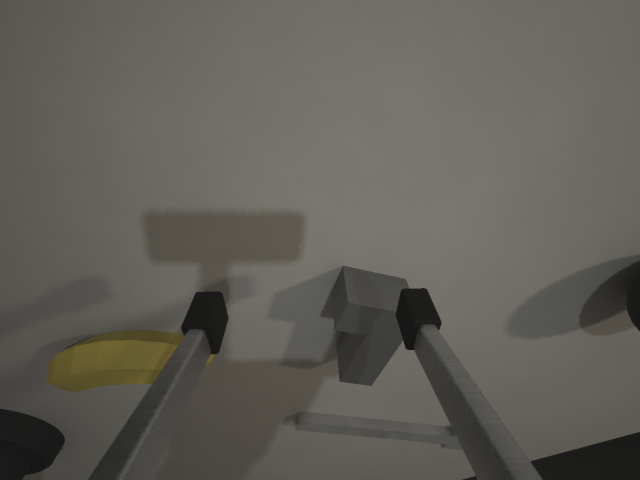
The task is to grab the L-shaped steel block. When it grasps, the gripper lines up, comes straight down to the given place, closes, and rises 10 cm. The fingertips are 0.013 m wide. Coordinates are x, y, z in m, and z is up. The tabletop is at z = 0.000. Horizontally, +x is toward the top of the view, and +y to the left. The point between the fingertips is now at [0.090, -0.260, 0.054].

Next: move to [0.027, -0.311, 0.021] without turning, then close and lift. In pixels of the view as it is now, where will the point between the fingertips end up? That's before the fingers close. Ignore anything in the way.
[397, 334]

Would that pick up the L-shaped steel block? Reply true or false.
true

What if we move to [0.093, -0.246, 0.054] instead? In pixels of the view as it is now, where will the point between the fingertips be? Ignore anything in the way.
[277, 299]

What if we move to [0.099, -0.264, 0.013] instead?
[320, 227]
